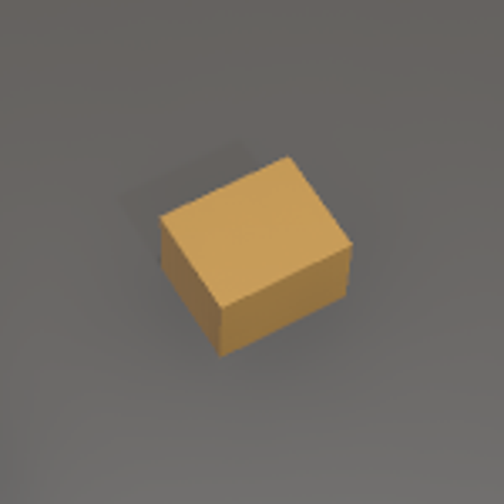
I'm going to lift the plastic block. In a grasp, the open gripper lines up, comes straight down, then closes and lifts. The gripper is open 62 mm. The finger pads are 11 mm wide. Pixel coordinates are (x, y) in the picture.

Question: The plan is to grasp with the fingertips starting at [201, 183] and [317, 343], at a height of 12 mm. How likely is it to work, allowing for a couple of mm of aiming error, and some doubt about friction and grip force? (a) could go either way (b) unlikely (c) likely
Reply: c
